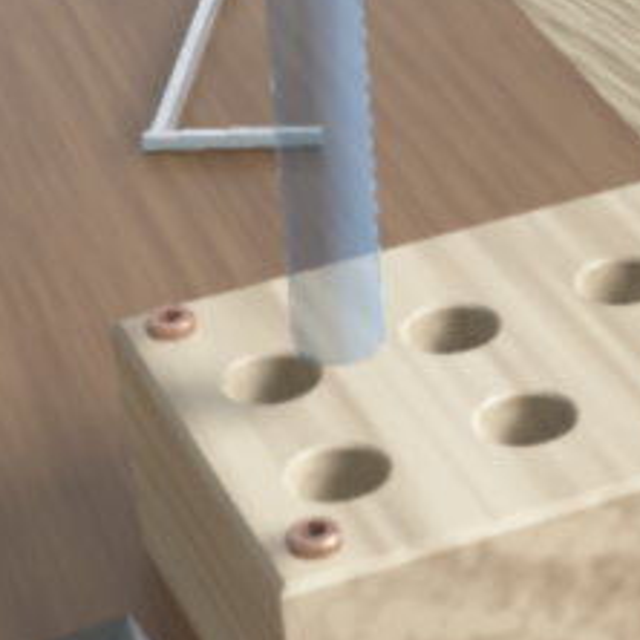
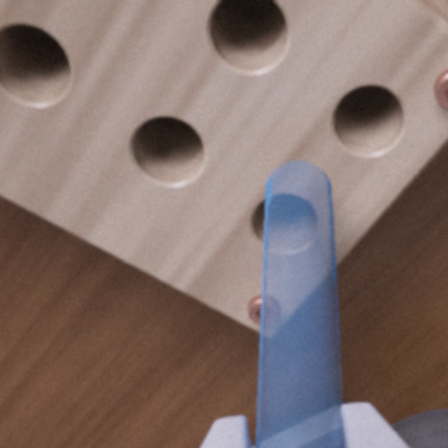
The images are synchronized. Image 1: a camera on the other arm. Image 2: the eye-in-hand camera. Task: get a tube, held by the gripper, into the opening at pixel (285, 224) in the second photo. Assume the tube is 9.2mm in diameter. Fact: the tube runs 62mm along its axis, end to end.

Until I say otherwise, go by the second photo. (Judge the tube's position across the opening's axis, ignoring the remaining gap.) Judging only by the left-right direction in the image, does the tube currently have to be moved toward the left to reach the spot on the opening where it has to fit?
Yes
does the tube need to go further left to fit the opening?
yes
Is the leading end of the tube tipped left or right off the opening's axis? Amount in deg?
Right, 4°
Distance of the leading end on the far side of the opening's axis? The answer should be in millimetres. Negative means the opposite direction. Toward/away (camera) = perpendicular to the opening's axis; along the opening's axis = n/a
-10.1
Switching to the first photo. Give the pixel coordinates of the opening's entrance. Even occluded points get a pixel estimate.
(271, 377)
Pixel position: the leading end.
(339, 347)
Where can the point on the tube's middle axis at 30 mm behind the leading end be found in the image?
(318, 69)
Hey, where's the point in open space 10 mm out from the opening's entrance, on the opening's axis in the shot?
(260, 293)
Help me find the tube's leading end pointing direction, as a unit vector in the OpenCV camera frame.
[0.03, 0.89, 0.45]
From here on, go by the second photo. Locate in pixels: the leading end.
(299, 188)
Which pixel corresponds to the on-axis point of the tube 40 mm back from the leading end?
(300, 386)
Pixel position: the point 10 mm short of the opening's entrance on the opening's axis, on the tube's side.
(289, 263)
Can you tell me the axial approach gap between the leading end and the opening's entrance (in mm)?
7.1 mm
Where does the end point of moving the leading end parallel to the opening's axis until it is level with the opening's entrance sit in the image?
(295, 161)
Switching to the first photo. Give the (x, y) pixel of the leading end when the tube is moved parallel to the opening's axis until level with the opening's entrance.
(346, 406)
